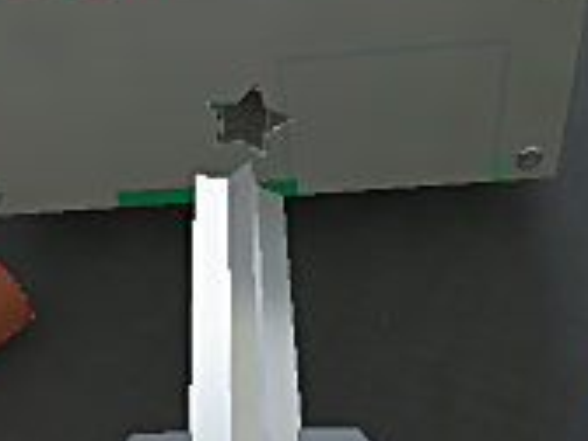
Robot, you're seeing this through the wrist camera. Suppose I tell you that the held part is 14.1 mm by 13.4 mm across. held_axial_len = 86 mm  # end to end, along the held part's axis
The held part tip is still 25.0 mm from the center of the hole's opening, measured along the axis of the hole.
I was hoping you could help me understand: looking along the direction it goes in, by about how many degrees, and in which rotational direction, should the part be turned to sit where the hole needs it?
5° counterclockwise

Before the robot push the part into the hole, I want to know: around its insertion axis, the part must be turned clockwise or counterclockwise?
Counterclockwise

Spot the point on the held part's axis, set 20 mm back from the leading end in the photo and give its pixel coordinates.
(238, 289)

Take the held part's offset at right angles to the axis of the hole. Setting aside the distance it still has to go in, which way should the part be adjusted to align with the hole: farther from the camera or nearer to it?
Farther

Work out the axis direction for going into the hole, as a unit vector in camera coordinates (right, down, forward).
[0.04, -0.75, 0.66]

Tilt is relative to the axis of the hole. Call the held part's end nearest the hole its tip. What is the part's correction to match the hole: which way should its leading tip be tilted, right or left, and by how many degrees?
Right, 3 degrees

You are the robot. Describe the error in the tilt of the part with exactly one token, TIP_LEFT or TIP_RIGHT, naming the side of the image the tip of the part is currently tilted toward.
TIP_LEFT

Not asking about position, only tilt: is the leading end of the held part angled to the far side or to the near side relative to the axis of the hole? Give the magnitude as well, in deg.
0°

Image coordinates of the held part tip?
(235, 198)

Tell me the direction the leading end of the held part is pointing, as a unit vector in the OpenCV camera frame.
[-0.01, -0.75, 0.66]
